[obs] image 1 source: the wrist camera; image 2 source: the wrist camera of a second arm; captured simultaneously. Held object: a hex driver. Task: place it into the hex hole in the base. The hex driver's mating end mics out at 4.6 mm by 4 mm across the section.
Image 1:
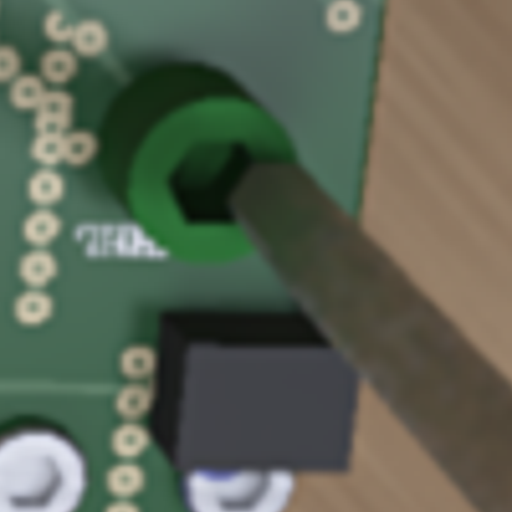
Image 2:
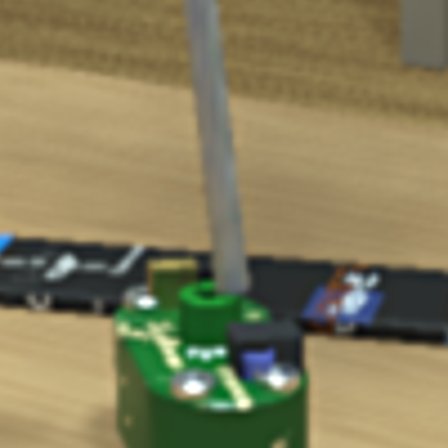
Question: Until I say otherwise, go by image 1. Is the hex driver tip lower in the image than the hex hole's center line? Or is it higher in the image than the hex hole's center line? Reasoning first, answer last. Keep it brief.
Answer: Tip at (273, 201), hex hole at (214, 182)
Gap along the axis ≈ 0.4 mm
Pushed straight in, it lands at (270, 198)
Its miss has a component of 18.1 px down in the image
Scale that way ≈ 18.98 px/mm
Offset = 18.1 / 18.98 = 1.0 mm
So: lower

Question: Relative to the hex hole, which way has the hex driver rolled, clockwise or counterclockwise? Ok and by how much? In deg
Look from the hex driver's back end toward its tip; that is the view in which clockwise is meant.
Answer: 0°

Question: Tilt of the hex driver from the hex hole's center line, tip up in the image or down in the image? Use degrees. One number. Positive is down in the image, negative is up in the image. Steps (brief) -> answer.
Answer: Tip at (273, 201)
30 mm back along its center line: (420, 364)
If it were straight, that would be at (468, 414)
The difference has a component of 49.6 px up in the image
At about 21.24 px/mm, that's 49.6 / 21.24 = 2.3 mm
Its back end leans asin(2.3 / 30) = 4° that way, so its tip points down in the image
So: 4

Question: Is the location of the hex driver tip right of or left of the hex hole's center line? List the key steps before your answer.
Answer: Tip at (273, 201), hex hole at (214, 182)
Gap along the axis ≈ 0.4 mm
Pushed straight in, it lands at (270, 198)
Its miss has a component of 57.4 px right
Scale that way ≈ 19.55 px/mm
Offset = 57.4 / 19.55 = 2.9 mm
So: right
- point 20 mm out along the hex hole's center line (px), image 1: (334, 317)
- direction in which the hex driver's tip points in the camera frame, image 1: [-0.01, -0.23, 0.97]
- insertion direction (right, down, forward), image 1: [-0.08, -0.31, 0.95]
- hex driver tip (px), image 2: (232, 291)
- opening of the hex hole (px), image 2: (210, 293)
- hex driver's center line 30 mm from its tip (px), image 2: (209, 80)
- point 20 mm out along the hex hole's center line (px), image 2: (208, 155)
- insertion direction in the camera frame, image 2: [0.04, 0.97, 0.23]
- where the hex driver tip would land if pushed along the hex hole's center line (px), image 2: (232, 294)
